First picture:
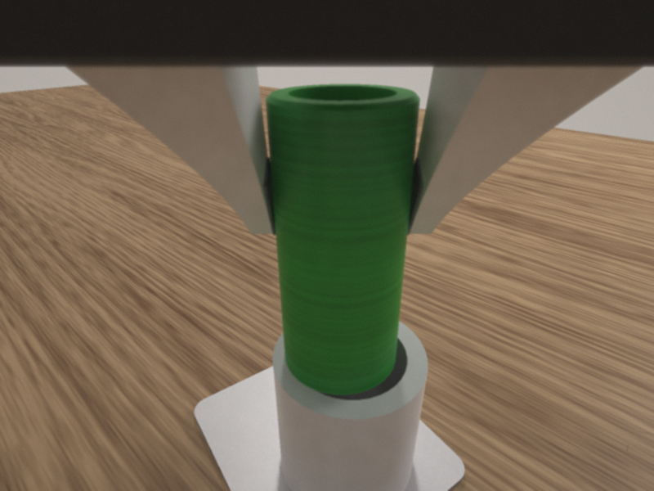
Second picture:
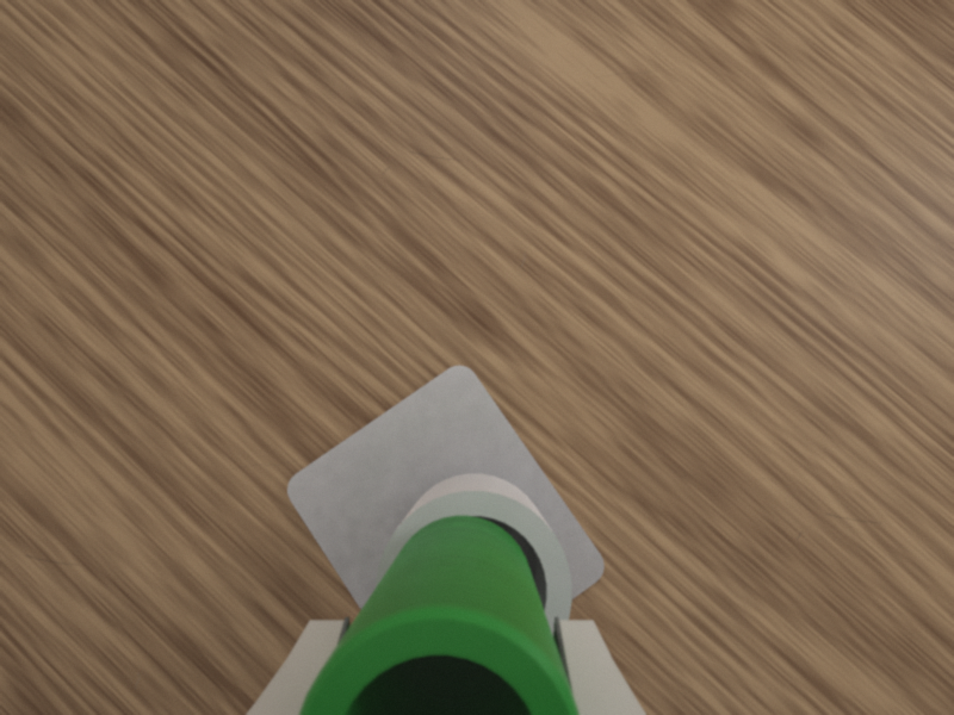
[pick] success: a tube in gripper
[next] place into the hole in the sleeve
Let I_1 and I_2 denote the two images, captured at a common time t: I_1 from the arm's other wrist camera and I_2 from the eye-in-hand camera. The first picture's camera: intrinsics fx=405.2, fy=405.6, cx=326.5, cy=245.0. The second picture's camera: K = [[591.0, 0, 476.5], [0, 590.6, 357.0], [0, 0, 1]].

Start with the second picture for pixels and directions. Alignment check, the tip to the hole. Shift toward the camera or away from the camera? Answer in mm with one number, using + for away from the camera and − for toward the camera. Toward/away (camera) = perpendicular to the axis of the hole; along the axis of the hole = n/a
0.6
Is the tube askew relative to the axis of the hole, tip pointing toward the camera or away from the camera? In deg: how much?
away, 1°
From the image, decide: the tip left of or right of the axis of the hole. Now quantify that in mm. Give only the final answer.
left, 3.1 mm
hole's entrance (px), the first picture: (349, 353)
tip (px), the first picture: (340, 351)
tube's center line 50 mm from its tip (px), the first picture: (341, 208)
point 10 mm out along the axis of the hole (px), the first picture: (350, 329)
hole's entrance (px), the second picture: (473, 590)
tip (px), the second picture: (461, 588)
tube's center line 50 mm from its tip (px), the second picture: (450, 668)
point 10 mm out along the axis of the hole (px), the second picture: (473, 602)
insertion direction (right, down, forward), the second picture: [0.00, 0.11, 0.99]
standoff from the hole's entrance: 0.4 mm
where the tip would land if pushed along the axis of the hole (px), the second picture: (461, 587)
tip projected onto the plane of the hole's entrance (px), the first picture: (340, 352)
